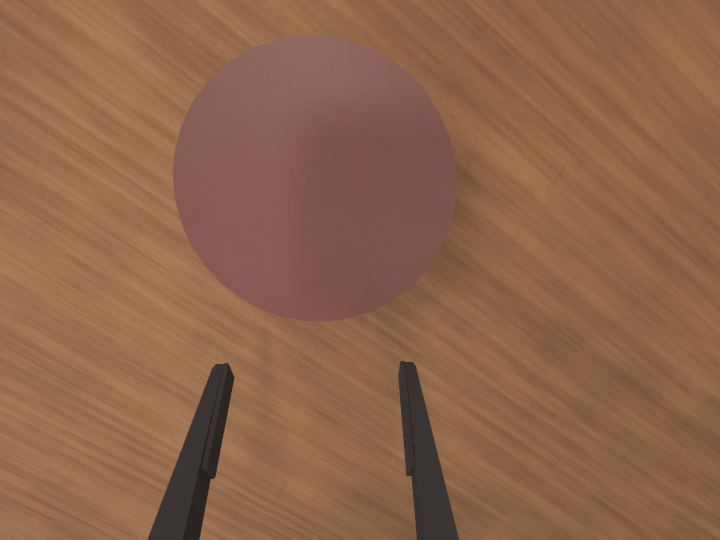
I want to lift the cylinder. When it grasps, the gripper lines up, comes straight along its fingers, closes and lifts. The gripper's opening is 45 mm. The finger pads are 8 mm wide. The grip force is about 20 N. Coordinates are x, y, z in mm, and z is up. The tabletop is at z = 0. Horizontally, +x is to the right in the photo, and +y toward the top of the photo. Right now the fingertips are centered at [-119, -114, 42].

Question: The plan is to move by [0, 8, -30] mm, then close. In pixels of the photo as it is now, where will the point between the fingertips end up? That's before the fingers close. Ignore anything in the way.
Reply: [323, 297]

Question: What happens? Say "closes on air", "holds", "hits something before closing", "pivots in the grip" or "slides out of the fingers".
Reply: closes on air

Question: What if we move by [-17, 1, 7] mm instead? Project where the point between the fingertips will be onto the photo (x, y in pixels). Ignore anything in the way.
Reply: [247, 379]

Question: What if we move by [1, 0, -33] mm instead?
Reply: [325, 318]

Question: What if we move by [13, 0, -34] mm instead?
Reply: [360, 316]

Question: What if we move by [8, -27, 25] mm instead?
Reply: [346, 526]

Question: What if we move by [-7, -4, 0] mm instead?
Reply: [290, 380]

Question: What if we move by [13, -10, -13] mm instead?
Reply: [363, 374]
